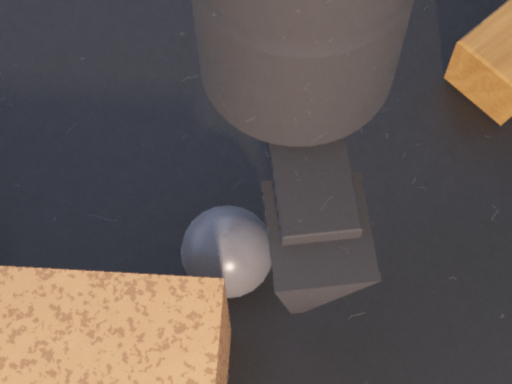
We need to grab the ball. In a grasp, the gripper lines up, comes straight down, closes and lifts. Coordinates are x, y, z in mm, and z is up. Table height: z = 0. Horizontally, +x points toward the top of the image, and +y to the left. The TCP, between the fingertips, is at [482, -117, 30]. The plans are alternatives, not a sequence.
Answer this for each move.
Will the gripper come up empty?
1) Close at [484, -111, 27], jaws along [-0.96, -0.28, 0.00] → Yes
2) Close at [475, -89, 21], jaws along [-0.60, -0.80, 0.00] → No
